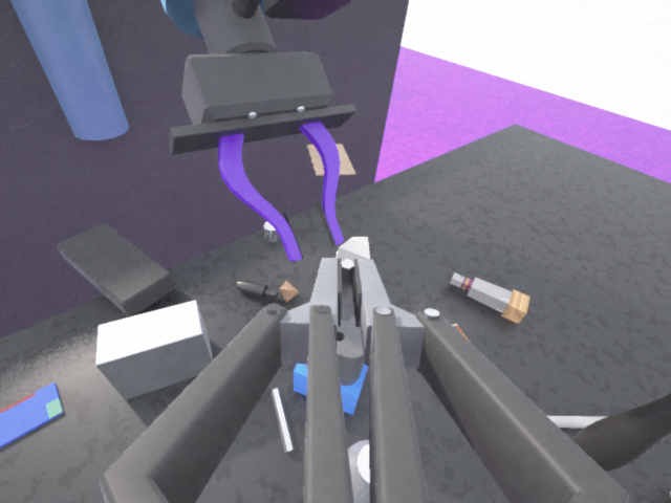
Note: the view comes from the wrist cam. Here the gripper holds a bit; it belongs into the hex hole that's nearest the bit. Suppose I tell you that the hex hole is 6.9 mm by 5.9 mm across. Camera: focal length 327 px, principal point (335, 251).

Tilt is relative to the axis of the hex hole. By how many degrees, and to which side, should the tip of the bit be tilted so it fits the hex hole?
4.6° to the left

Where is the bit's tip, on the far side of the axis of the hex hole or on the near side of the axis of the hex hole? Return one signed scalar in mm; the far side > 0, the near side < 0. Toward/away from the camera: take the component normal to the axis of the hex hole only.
-3.3

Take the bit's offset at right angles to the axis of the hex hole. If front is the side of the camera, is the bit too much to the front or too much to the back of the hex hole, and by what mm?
Too much to the front, 3.3 mm.

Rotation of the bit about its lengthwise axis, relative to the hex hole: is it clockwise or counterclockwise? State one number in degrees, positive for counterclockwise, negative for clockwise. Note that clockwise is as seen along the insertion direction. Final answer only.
0.7
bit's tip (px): (345, 317)
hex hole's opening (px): (339, 336)
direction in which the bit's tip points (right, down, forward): [-0.01, 0.74, 0.67]
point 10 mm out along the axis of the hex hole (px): (340, 326)
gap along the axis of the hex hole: 24.0 mm
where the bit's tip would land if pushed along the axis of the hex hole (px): (340, 341)
